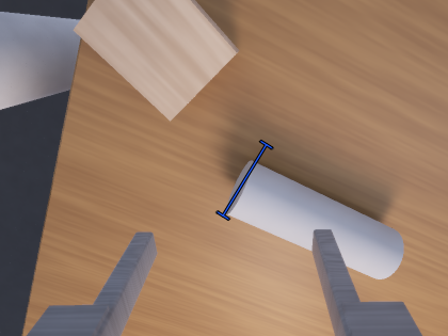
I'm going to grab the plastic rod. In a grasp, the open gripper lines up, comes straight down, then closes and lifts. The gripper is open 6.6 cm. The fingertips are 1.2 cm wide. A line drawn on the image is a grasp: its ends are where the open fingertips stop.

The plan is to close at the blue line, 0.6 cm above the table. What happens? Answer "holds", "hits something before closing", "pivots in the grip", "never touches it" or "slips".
holds
